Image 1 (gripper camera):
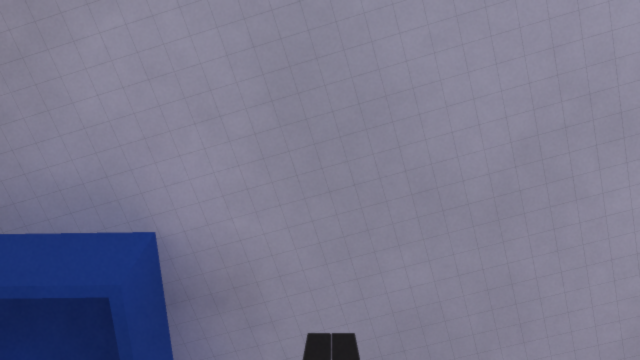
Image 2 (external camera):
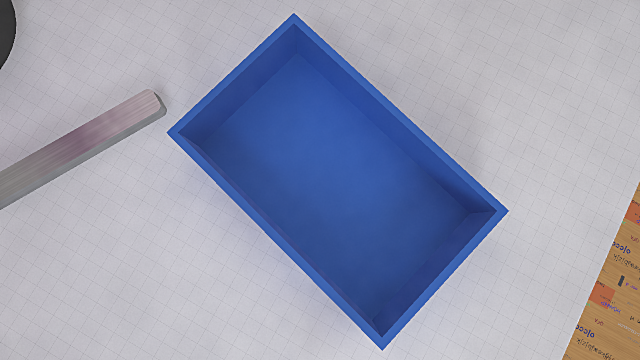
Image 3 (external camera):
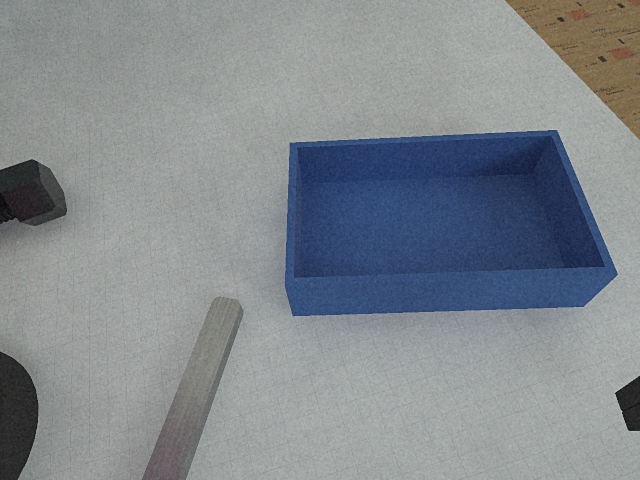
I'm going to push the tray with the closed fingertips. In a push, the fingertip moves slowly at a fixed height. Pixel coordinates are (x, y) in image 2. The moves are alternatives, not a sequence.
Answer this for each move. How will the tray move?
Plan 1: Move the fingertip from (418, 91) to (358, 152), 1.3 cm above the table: It slides along with almost no turn.
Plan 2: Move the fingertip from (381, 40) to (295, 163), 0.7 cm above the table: It slides, and turns counterclockwise by about 25° (seen from above).
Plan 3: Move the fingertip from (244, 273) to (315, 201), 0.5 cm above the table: It slides along with almost no turn.
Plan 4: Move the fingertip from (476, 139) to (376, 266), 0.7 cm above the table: It slides, and turns clockwise by about 45° (seen from above).
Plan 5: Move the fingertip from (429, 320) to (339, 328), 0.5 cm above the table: It slides, and turns clockwise by about 20° (seen from above).
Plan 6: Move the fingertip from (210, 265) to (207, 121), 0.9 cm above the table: It slides, and turns clockwise by about 20° (seen from above).
